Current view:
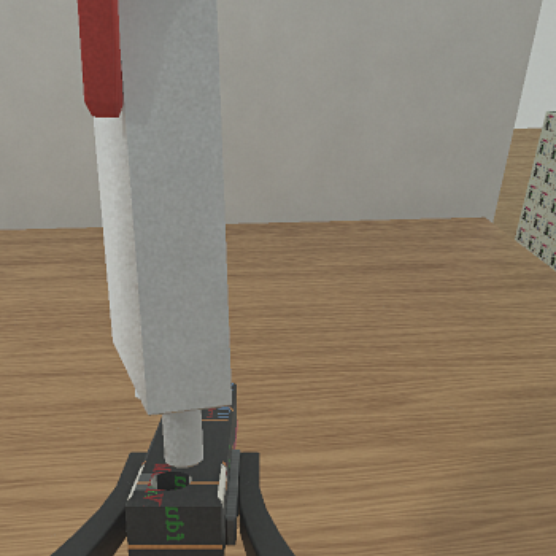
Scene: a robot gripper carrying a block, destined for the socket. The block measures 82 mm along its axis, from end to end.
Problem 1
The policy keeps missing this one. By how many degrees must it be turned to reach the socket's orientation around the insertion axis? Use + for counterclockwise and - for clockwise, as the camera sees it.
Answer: -18°
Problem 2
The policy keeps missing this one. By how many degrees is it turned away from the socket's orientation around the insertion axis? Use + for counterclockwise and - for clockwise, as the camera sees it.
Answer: 18°
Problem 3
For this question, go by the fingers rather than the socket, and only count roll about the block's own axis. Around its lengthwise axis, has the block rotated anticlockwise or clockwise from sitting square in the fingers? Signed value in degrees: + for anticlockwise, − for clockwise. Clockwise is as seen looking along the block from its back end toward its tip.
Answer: 18
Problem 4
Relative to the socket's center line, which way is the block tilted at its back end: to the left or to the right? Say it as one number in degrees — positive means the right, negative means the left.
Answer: -1
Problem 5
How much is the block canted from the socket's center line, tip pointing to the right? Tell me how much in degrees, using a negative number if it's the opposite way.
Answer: 1
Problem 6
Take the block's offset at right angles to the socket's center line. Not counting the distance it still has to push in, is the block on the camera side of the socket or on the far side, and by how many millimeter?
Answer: On the camera side, 5.2 mm.
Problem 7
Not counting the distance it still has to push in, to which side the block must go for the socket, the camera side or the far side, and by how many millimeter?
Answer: To the far side, 5.2 mm.
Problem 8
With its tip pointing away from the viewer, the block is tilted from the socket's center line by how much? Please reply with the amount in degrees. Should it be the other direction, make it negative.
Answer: -3
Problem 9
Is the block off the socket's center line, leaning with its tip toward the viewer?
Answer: Yes
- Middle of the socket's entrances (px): (184, 436)
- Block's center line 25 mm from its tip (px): (157, 317)
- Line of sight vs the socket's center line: 67 degrees
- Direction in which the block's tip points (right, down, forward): [0.02, 0.96, 0.26]
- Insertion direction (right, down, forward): [0.00, 0.95, 0.30]
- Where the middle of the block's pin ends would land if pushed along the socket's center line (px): (165, 446)
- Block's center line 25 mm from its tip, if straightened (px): (159, 318)
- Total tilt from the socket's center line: 3 degrees
